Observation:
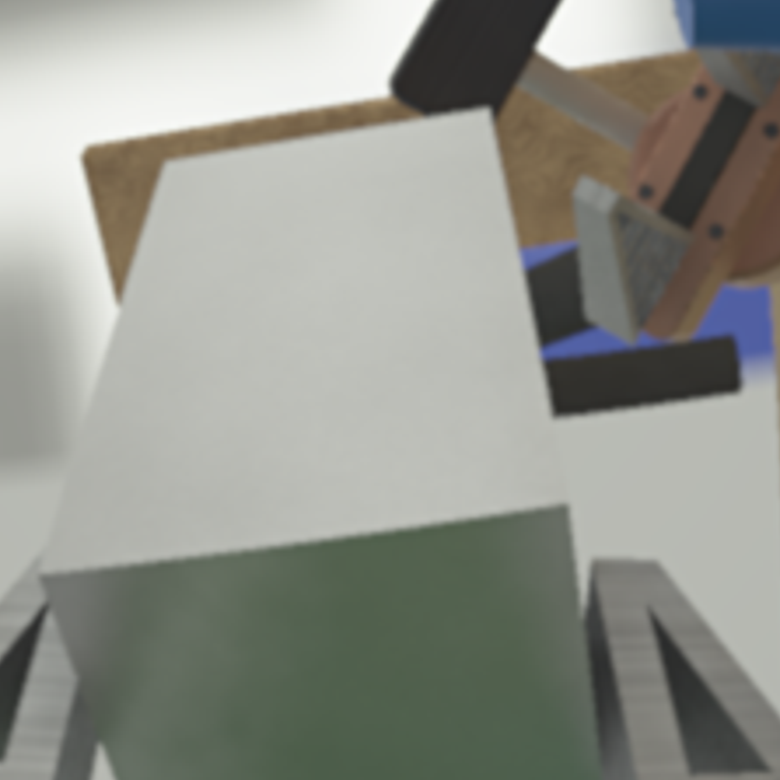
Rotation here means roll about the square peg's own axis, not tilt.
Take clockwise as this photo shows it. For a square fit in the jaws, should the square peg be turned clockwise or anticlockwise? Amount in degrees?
clockwise, 11°
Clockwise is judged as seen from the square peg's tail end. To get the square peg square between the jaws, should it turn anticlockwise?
no
